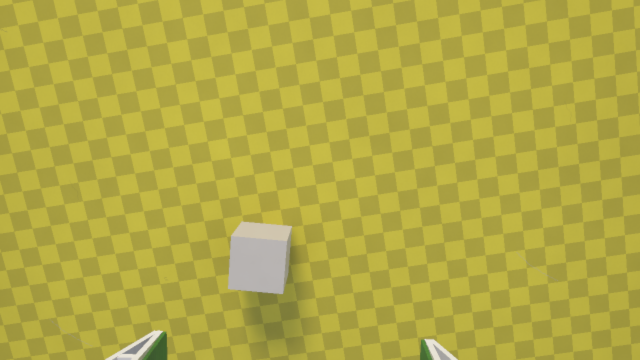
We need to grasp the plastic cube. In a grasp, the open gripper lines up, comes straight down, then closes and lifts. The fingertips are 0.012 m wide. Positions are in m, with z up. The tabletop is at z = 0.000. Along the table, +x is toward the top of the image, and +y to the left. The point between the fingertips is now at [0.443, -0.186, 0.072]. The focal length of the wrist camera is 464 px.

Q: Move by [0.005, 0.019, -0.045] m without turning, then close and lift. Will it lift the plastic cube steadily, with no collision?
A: No.

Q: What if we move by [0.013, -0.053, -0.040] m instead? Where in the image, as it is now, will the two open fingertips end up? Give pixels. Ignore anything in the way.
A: [340, 263] and [541, 269]
